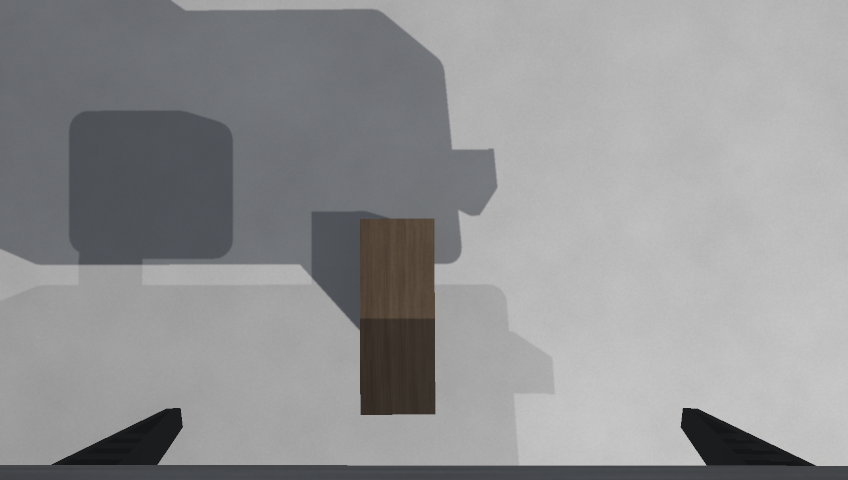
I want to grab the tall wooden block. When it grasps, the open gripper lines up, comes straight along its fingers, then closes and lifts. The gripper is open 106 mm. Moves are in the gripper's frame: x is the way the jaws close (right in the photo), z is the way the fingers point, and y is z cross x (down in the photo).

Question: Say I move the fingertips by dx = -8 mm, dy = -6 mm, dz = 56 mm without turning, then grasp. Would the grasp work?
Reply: Yes
